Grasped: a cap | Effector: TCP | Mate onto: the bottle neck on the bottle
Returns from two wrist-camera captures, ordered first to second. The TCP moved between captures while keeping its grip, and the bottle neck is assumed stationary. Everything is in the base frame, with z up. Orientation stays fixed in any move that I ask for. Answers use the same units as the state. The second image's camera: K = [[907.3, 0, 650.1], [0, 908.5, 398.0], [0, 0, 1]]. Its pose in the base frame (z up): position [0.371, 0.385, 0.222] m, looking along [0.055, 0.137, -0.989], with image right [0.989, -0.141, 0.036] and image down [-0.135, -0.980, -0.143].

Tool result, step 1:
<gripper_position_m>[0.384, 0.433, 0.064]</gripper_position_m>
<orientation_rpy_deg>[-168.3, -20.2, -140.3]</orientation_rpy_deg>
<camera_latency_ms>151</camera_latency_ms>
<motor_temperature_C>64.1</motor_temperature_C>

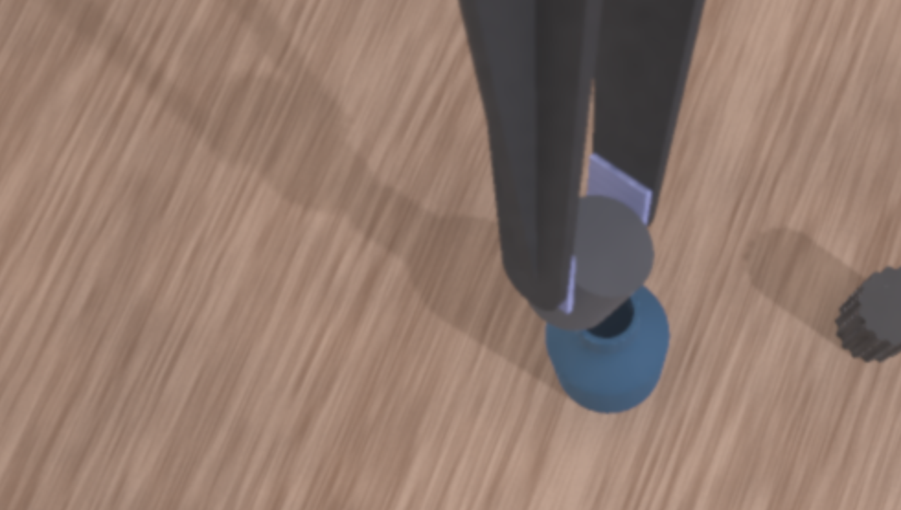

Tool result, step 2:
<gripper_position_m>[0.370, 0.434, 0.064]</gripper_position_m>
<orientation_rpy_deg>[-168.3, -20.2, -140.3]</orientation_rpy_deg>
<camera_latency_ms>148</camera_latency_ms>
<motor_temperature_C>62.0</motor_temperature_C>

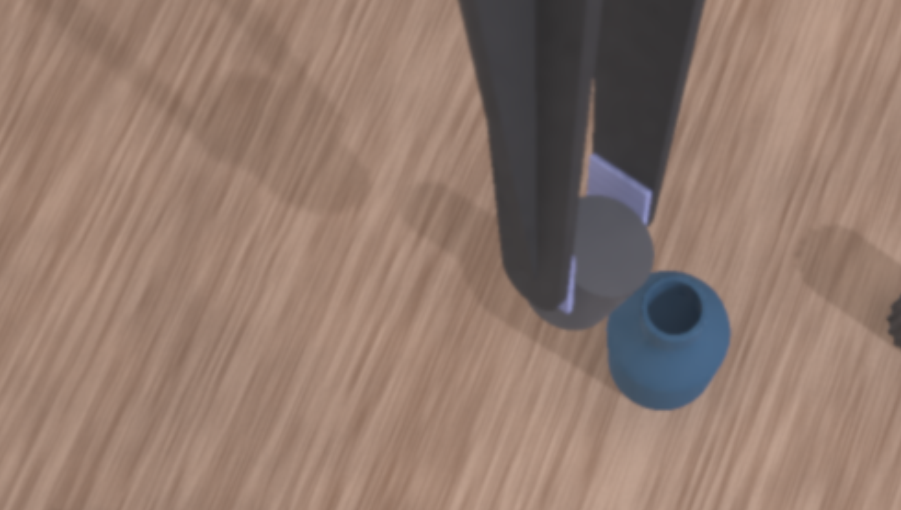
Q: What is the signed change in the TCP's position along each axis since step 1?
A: [-0.014, 0.001, 0.000]
